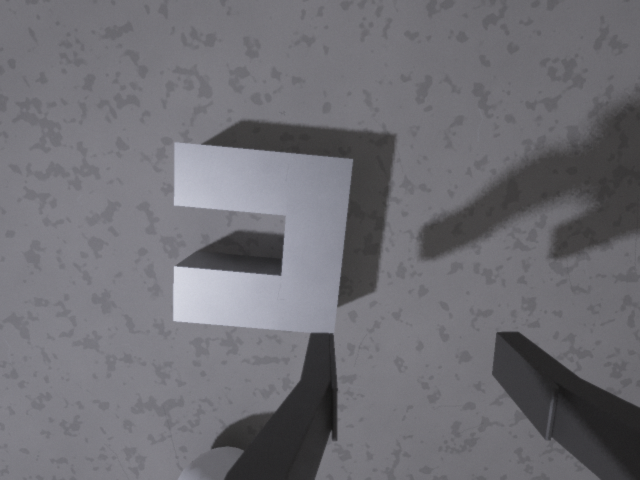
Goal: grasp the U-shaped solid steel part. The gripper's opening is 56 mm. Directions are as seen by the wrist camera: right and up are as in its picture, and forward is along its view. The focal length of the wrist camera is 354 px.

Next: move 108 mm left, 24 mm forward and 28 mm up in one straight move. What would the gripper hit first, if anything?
Nothing

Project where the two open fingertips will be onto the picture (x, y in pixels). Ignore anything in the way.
[72, 269] and [206, 268]

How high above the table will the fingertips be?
35 mm
